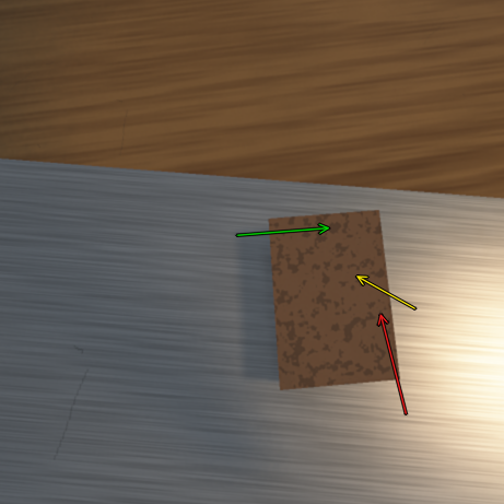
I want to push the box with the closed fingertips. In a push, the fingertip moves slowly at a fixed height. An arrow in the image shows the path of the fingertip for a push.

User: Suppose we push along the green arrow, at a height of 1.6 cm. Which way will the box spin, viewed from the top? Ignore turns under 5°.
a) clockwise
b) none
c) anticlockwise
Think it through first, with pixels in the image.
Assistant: The push goes from (237, 235) to (328, 228).
In the image, it goes mostly right.
The center of mass is at (329, 299).
The push's line passes above the center of mass.
Pushing right, above the center of mass, turns it clockwise.
Answer: a
